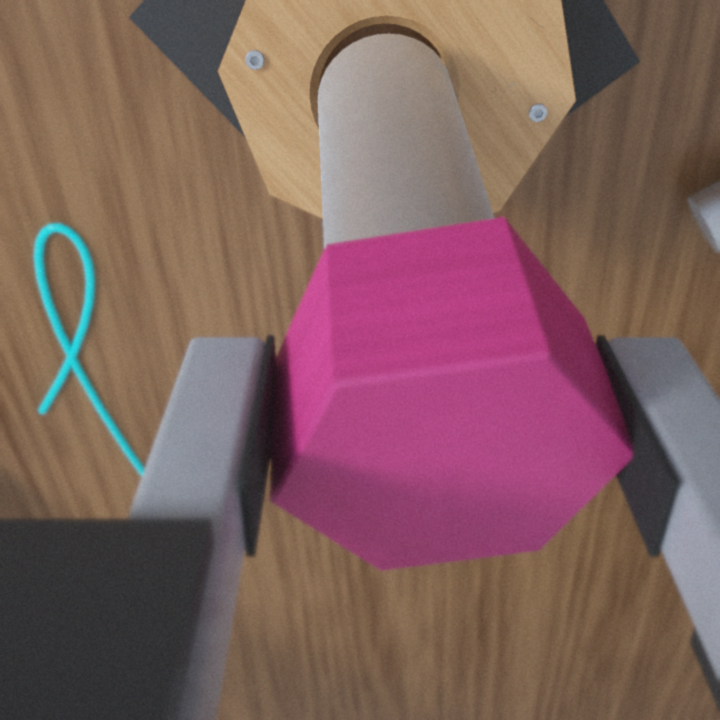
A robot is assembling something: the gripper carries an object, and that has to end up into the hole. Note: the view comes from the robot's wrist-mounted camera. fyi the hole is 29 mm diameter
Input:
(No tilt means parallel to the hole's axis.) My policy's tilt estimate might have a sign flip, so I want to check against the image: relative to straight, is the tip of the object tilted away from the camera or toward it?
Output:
The tip is tilted toward the camera.

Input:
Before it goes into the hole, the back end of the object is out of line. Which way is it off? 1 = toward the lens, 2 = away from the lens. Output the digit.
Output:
2

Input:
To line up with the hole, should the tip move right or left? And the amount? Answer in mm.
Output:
0 mm

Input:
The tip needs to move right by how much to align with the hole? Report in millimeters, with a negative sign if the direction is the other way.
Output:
0

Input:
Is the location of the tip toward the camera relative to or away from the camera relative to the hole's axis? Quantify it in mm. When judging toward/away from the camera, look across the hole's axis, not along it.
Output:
toward, 1 mm

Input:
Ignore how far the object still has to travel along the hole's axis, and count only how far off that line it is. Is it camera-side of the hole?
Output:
Yes.
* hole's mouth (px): (384, 95)
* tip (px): (385, 101)
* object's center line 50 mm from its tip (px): (410, 243)
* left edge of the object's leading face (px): (319, 113)
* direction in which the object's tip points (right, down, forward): [-0.06, -0.70, 0.71]
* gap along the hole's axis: 8 mm
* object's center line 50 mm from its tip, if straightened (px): (400, 208)
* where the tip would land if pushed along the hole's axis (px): (383, 89)
